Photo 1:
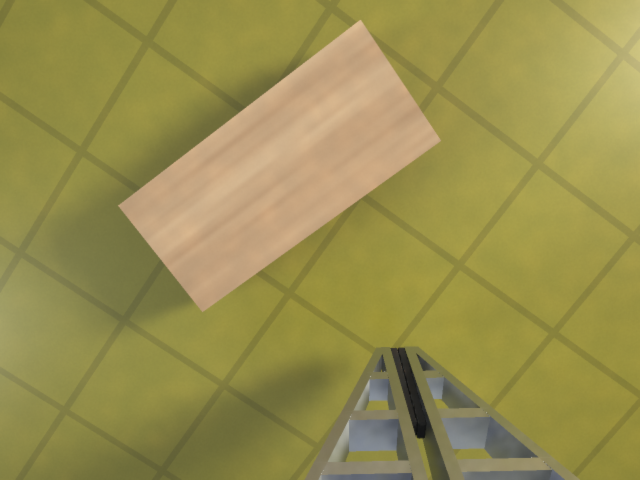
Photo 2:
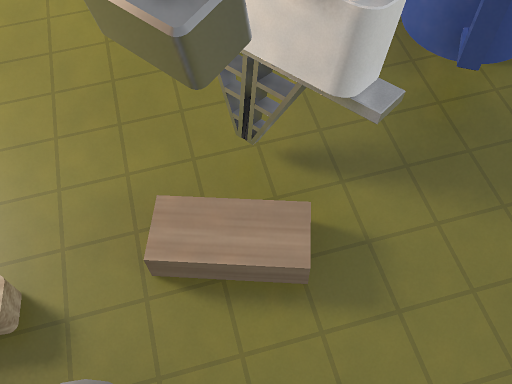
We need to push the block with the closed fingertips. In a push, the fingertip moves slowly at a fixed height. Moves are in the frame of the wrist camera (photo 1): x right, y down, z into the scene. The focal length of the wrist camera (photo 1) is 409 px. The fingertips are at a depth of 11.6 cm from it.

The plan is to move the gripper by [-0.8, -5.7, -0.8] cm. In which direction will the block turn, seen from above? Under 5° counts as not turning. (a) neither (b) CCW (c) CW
b

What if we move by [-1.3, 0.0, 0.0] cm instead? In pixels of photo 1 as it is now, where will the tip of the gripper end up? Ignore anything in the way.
[351, 353]

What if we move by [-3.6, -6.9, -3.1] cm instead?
[253, 62]
